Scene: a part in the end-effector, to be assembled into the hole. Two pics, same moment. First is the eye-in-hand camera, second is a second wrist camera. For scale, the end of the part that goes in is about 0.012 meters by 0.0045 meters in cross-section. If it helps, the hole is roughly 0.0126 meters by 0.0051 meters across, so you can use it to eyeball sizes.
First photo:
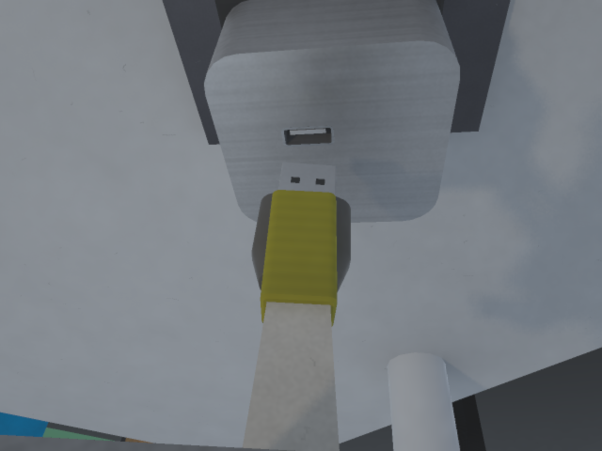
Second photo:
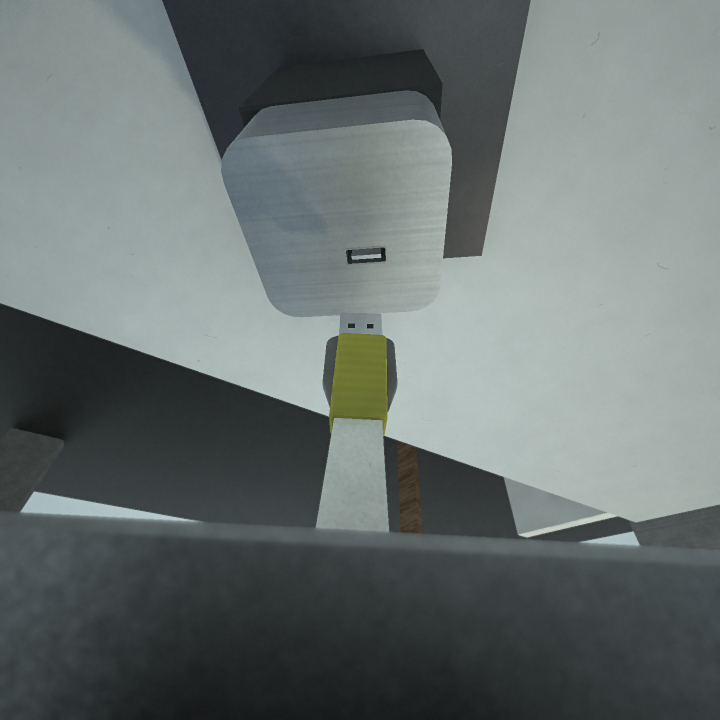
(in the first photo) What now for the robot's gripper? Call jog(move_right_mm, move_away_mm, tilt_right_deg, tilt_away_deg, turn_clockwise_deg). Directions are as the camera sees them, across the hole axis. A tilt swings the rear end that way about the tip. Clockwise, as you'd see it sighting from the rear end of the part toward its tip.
jog(-0.7, 7.3, 1, 0, -8)
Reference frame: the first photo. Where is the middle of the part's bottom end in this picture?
(309, 170)
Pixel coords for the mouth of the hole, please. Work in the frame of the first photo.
(307, 136)
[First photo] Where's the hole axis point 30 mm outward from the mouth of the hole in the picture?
(302, 219)
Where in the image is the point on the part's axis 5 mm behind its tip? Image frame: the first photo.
(307, 186)
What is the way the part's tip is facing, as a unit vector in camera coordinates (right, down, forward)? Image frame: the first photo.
[0.07, -0.75, 0.65]
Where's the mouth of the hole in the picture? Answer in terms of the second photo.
(366, 255)
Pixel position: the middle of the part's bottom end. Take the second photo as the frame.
(360, 318)
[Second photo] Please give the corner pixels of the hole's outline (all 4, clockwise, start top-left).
(345, 250), (385, 247), (386, 261), (347, 263)
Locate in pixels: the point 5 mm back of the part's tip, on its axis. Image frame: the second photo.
(360, 330)
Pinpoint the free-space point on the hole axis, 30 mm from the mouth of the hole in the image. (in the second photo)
(363, 318)
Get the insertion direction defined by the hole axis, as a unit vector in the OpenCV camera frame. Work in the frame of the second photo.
[0.03, -0.76, 0.65]
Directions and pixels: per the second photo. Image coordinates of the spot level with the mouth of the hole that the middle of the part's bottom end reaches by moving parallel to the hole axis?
(362, 274)
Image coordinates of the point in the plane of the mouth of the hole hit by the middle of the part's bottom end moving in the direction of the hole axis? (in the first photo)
(312, 113)
